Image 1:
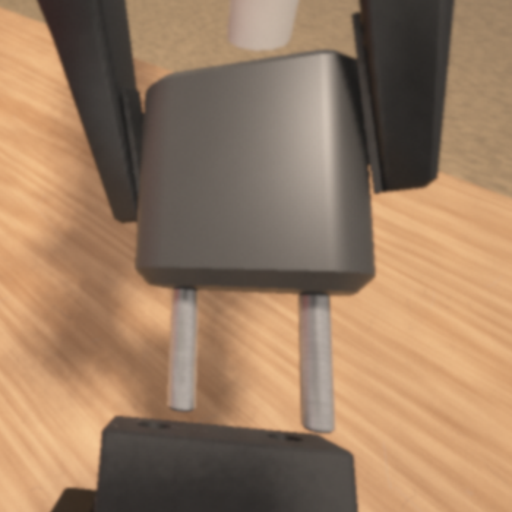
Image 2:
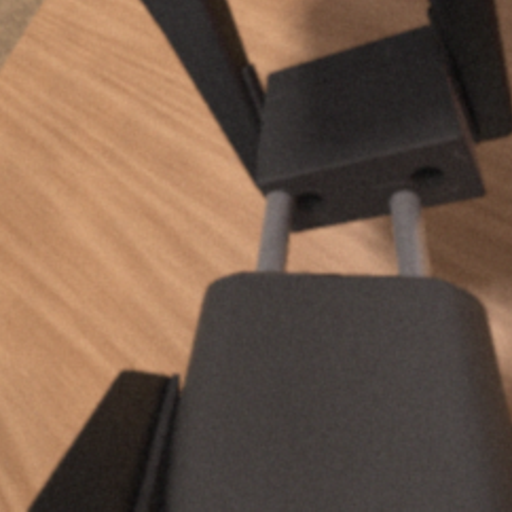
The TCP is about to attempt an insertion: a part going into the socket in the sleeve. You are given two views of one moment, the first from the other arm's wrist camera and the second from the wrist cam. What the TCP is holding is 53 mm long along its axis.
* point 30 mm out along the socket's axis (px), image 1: [220, 235]
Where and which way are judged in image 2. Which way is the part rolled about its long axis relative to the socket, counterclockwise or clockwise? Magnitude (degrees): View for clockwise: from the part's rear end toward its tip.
clockwise, 16°
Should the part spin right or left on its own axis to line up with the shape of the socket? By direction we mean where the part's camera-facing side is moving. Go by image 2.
left
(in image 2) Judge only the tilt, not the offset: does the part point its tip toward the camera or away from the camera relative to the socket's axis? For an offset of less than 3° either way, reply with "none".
away
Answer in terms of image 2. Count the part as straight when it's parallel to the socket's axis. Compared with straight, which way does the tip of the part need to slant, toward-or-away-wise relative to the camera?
Toward the camera
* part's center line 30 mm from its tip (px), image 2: [339, 403]
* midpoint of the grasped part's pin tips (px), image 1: [245, 419]
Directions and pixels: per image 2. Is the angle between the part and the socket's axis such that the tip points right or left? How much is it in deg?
right, 2°
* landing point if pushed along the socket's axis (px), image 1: [245, 436]
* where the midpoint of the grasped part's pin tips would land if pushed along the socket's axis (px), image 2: [340, 188]
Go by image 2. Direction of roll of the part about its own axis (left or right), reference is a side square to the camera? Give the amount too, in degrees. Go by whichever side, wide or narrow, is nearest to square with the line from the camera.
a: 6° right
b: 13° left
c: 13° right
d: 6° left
d
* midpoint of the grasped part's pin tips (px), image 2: [340, 199]
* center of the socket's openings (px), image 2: [367, 190]
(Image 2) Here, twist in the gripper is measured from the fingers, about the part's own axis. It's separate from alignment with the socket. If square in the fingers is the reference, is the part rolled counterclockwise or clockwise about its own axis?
counterclockwise
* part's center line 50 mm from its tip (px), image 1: [246, 100]
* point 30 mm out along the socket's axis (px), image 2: [383, 401]
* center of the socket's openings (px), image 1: [218, 431]
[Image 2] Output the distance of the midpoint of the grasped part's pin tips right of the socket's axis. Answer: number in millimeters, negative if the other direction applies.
-4.0
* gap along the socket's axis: 2.2 mm
